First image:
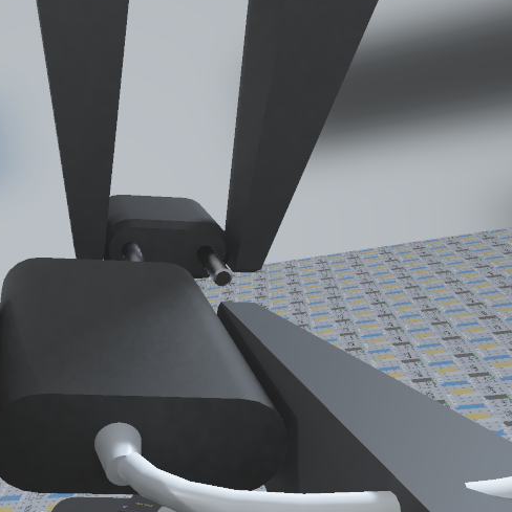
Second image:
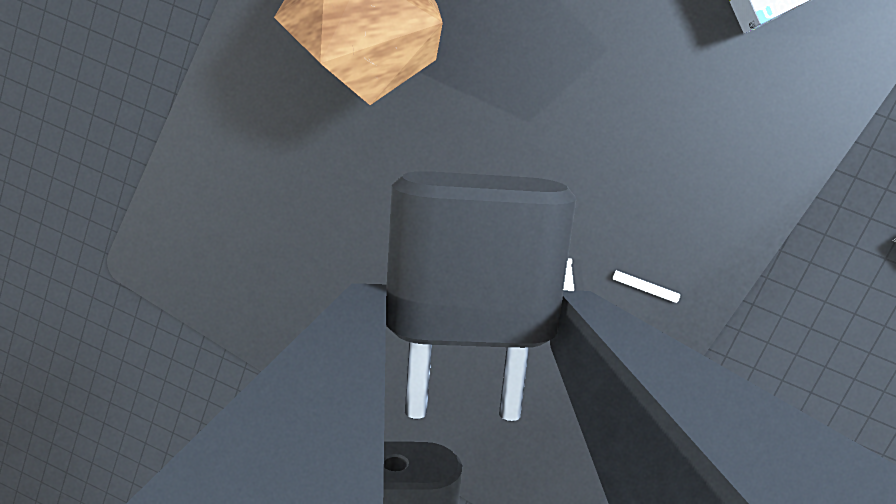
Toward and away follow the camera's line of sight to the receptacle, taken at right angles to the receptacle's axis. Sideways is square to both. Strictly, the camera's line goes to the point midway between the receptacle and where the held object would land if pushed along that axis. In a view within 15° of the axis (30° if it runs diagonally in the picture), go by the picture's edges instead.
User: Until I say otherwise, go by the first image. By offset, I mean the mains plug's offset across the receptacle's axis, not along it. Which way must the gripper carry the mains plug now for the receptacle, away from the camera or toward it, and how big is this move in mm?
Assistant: Toward the camera, 9.8 mm.

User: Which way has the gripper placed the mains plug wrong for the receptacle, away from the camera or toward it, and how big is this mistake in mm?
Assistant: Away from the camera, 9.8 mm.

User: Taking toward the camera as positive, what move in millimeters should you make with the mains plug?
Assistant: 9.8 mm

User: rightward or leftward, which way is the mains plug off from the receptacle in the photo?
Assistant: rightward

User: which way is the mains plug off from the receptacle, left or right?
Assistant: right

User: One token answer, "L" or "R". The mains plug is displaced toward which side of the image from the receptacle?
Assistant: R
